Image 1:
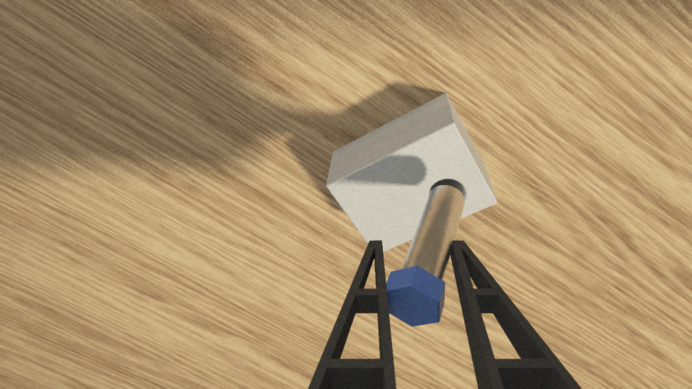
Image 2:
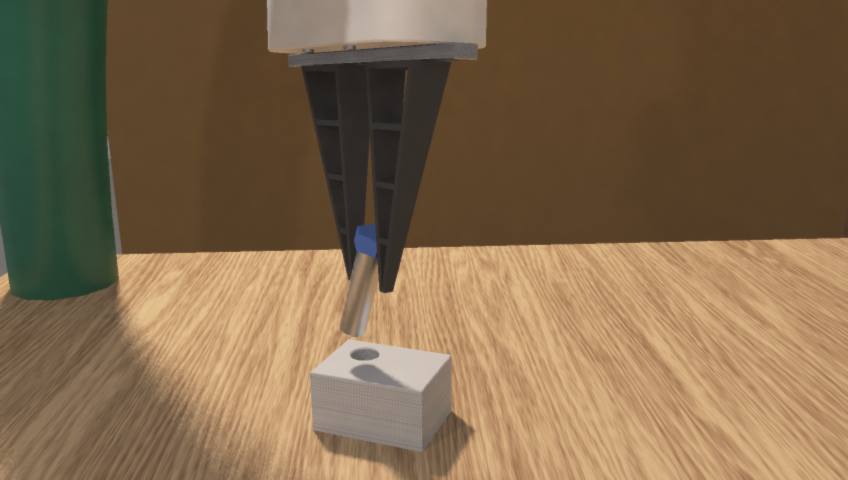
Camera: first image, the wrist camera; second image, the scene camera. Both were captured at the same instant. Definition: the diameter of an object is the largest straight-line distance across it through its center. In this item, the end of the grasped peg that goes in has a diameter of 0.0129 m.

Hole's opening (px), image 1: [446, 195]
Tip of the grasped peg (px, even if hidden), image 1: [447, 197]
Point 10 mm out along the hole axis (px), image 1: [449, 209]
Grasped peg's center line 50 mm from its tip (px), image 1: [413, 299]
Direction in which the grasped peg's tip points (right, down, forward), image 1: [0.34, -0.59, 0.73]
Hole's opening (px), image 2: [365, 353]
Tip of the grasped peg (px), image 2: [351, 331]
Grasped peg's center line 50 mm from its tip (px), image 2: [374, 238]
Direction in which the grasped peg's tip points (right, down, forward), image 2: [-0.25, 0.88, 0.41]
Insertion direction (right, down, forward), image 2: [0.01, 0.96, 0.27]
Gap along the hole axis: 15 mm
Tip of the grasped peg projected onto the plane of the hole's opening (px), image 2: [352, 359]
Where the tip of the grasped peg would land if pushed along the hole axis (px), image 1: [443, 176]
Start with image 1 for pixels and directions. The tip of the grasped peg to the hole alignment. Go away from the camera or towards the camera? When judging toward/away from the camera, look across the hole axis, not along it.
Away
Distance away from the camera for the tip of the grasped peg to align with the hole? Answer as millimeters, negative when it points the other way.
9
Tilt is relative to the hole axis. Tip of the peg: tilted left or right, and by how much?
Right by 17.0°
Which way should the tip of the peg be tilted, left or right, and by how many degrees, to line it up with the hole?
Left, 17.0 degrees
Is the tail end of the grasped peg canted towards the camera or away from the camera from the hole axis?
Away
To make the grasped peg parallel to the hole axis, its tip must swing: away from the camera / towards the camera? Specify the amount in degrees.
Away, 2.2°
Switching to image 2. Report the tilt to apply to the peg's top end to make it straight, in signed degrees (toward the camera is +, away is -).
-10.4°
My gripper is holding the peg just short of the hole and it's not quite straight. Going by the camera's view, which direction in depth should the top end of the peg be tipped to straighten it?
Away from the camera
